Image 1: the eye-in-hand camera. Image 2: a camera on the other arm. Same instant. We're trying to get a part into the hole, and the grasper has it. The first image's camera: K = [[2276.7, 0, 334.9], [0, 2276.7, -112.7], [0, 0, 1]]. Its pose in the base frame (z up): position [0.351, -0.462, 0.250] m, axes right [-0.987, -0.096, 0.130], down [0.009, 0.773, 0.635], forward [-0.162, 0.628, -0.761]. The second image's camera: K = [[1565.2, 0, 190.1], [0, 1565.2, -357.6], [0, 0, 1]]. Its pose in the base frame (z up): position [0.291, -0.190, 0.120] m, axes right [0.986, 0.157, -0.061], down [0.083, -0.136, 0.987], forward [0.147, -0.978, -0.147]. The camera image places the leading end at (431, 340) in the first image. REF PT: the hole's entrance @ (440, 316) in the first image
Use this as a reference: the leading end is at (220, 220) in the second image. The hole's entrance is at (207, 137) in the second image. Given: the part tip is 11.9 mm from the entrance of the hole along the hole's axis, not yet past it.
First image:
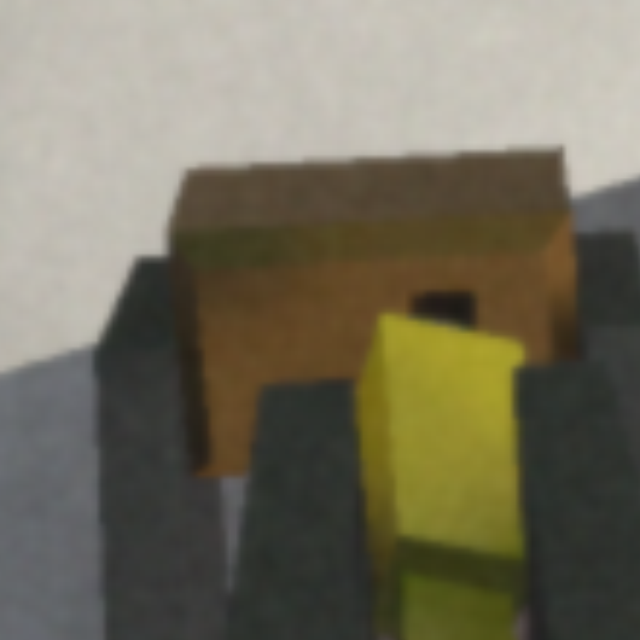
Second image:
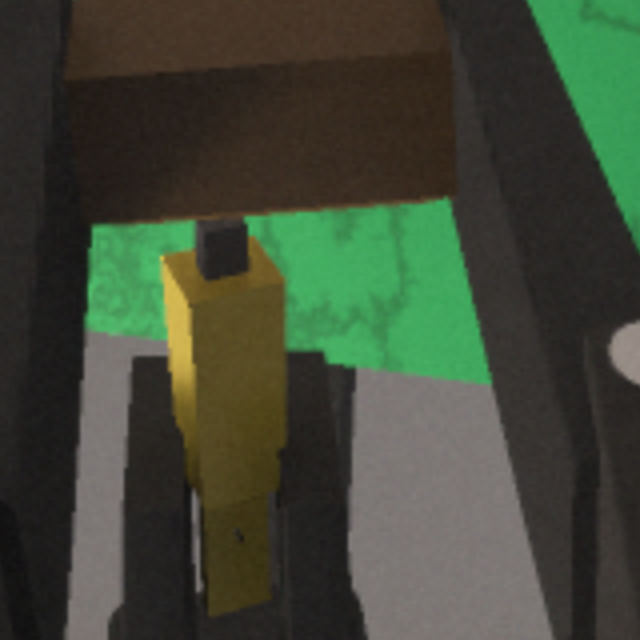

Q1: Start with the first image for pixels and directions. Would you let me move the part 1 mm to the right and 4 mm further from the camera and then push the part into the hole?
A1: No. Swing the part's tail end 3.3° to the left and 8.6° nearer to the camera, pivoting on its leading end. Roll it 18.7° anticlockwise, as seen from its tail end. Then make that move, and push it straight in.
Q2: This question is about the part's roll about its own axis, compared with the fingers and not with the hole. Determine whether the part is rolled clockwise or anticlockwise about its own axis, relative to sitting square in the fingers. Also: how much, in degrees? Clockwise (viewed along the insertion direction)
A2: 18.7° clockwise
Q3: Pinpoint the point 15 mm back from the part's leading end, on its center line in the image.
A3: (442, 473)
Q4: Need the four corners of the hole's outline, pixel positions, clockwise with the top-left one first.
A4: (406, 294), (472, 291), (475, 338), (409, 342)
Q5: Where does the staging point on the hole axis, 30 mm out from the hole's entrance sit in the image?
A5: (437, 518)
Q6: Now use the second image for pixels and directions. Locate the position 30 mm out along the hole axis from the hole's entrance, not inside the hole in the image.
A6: (233, 401)
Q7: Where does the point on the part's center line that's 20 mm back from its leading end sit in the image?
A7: (228, 411)
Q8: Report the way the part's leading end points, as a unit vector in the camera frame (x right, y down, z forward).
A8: [-0.04, -0.98, -0.17]
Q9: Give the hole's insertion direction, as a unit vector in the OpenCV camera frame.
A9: [-0.09, -0.94, -0.32]
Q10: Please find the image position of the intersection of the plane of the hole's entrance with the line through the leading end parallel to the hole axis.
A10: (209, 112)
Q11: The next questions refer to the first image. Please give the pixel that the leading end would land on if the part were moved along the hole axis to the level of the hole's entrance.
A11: (433, 271)
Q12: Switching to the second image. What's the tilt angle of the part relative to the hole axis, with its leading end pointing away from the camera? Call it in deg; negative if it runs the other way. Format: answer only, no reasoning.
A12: 8.8
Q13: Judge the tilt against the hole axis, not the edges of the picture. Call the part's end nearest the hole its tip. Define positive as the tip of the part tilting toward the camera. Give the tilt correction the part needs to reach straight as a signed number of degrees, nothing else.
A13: 8.8
